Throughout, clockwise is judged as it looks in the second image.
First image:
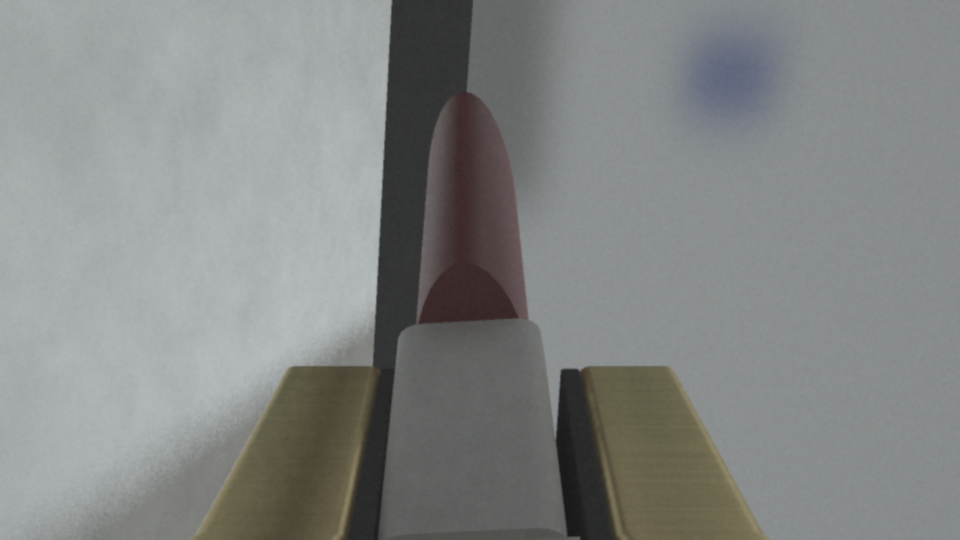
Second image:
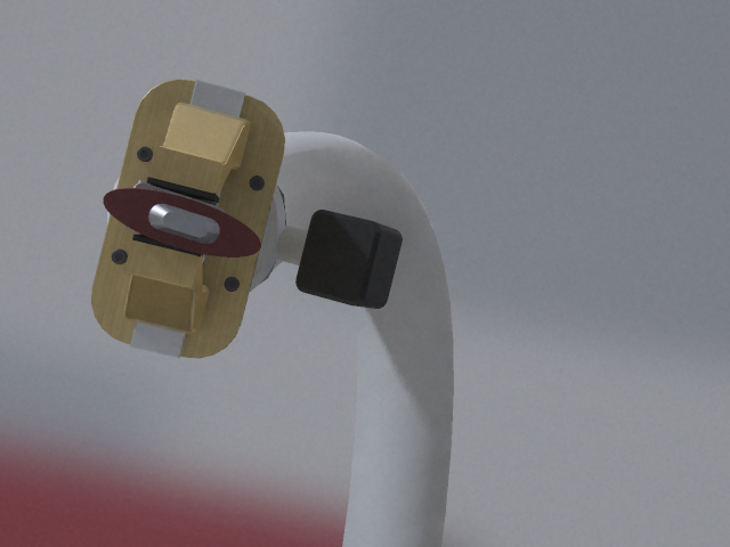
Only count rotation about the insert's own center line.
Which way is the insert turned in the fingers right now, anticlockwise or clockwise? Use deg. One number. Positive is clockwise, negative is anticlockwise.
3
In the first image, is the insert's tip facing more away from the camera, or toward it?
Away
